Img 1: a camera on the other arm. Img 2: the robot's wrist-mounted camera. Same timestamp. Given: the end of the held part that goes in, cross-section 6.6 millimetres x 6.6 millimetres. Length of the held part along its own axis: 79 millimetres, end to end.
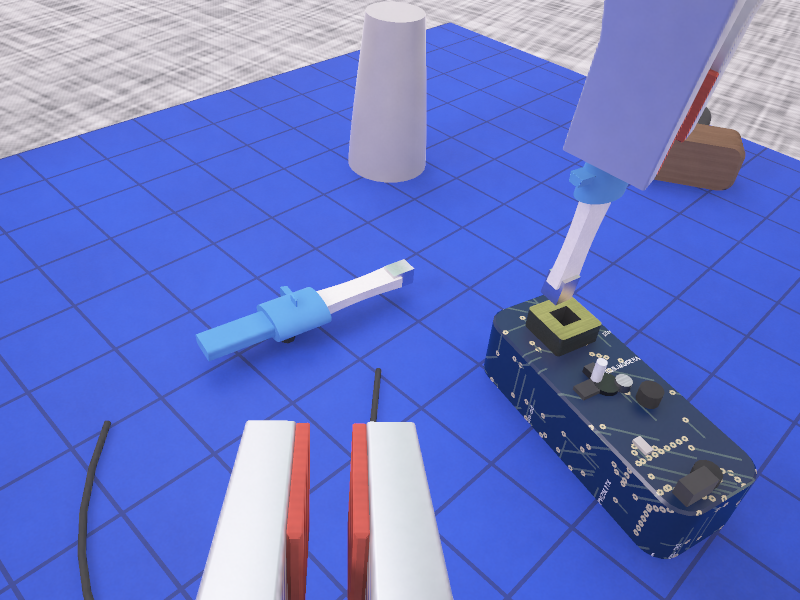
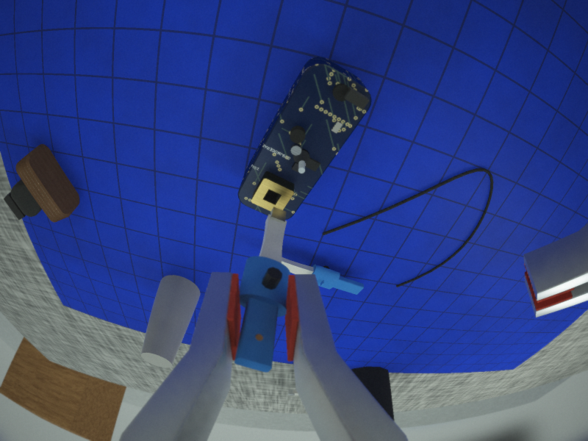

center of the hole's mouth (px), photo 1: [565, 315]
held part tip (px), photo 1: [555, 295]
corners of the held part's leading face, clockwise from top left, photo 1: [540, 292], [555, 285], [570, 299], [555, 306]
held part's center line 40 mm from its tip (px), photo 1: [602, 184]
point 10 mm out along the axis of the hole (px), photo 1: [572, 290]
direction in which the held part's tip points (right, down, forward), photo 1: [-0.15, 0.71, 0.69]
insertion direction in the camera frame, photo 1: [-0.07, 0.75, 0.65]
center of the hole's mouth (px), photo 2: [272, 197]
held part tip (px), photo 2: [277, 214]
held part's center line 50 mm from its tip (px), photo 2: [264, 291]
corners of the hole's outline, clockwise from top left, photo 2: [268, 188], [281, 195], [275, 205], [262, 199]
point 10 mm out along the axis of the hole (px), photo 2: [269, 209]
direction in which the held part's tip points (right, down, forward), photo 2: [0.04, -0.55, 0.83]
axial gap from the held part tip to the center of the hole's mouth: 8.5 mm
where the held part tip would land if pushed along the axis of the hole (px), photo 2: [278, 203]
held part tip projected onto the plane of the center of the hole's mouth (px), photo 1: [549, 316]

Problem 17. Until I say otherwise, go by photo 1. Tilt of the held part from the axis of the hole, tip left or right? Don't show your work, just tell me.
left

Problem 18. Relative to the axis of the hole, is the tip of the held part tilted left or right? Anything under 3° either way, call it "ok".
left

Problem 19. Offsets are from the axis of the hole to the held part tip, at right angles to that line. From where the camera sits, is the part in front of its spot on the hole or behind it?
in front

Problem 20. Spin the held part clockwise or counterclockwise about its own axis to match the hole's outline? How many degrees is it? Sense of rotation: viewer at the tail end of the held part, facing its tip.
clockwise, 5°

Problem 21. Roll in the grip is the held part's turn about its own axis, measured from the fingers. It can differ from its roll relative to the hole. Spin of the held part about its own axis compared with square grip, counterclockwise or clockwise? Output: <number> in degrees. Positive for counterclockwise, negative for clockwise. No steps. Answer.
-19
